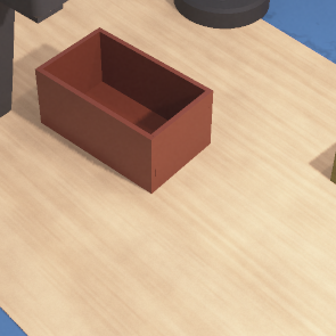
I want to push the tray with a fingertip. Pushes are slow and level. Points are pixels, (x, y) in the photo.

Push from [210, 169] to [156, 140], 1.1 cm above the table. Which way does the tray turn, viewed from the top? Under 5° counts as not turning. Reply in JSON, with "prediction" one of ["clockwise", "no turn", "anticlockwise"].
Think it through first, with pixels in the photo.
In the photo, it goes mostly left.
The center of mass is at [124, 112]. Projected to the push's height, it's at [124, 123].
The push's line passes through the center of mass.
Pushing left, through the center of mass, slides it with almost no turn.
Answer: {"prediction": "no turn"}
